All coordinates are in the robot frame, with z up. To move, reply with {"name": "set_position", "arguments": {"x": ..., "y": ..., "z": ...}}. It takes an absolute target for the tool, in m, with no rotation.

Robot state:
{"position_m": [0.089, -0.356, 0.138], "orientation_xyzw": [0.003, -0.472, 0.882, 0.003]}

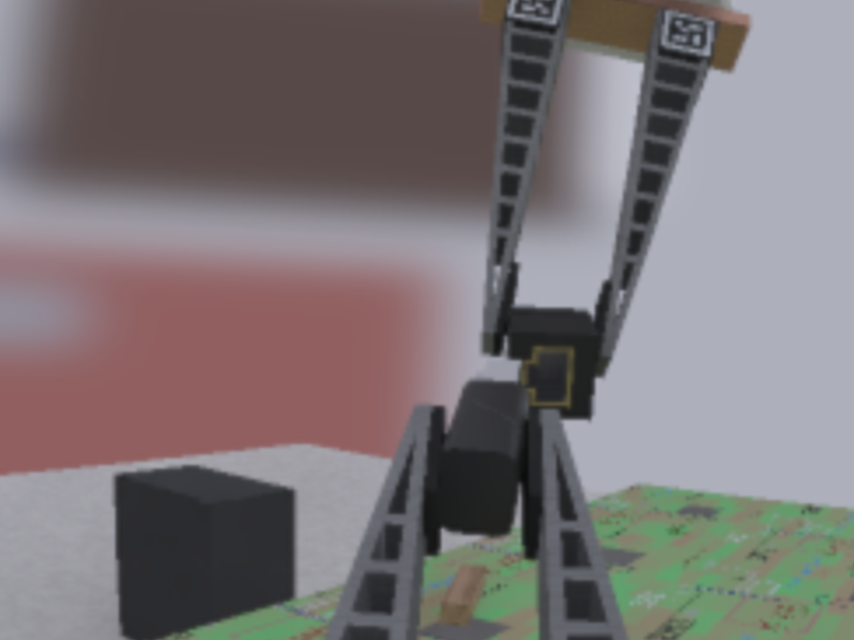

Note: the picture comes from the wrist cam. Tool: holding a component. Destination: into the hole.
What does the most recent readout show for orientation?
[0.003, -0.472, 0.882, 0.003]

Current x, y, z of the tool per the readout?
[0.089, -0.356, 0.138]

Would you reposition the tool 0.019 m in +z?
{"name": "set_position", "arguments": {"x": 0.089, "y": -0.356, "z": 0.157}}
